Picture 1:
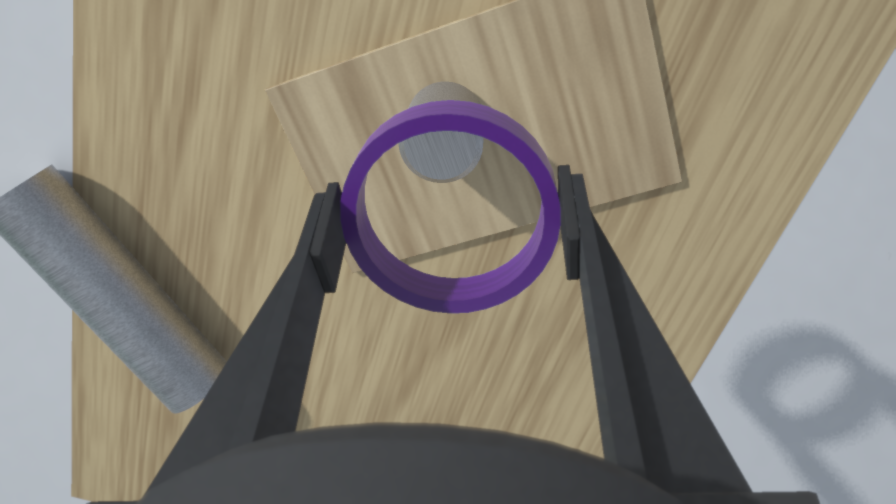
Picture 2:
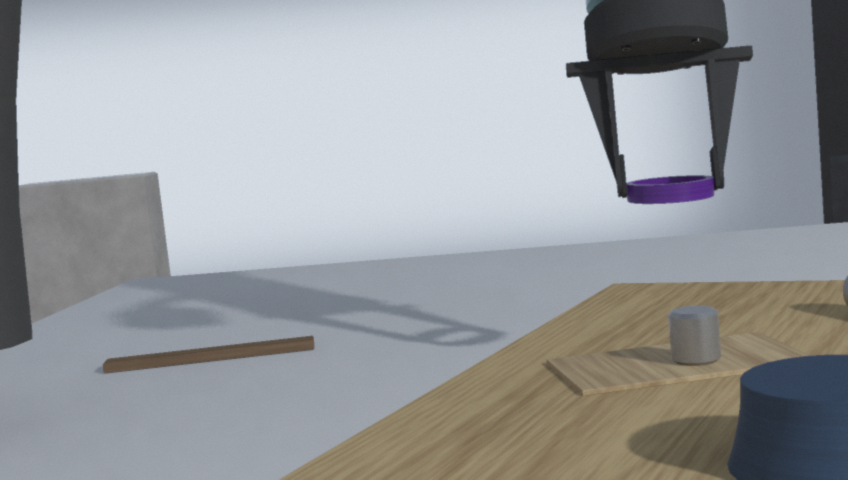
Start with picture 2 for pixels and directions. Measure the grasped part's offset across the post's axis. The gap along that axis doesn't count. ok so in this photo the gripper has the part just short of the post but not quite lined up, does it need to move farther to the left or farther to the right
farther to the right
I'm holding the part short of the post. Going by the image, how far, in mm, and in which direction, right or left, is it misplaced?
7.0 mm, left
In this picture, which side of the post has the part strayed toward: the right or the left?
It has strayed toward the left.
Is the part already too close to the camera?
Yes
